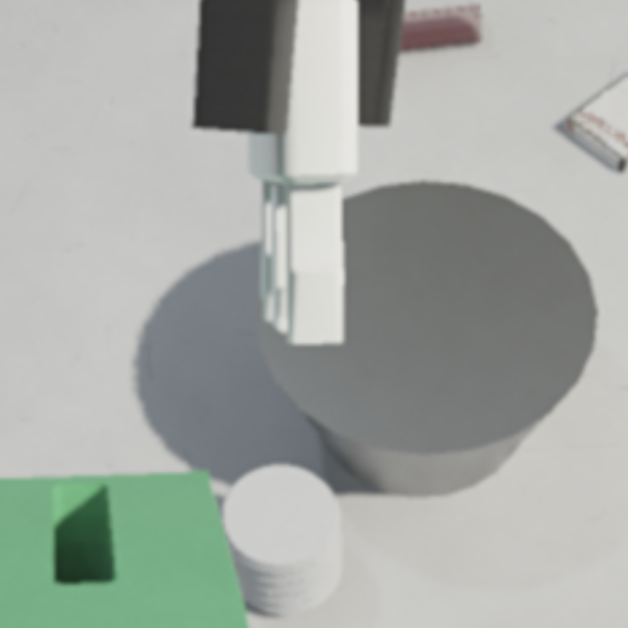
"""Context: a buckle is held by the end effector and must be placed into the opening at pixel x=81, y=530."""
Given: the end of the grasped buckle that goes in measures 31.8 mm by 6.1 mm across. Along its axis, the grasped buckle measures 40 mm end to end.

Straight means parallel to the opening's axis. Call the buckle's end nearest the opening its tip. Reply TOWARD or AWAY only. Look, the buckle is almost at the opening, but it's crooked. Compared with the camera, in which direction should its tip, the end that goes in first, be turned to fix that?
AWAY
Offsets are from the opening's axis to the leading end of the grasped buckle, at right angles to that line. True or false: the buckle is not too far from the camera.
False
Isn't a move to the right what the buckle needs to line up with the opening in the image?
No
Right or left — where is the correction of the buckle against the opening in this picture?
Left
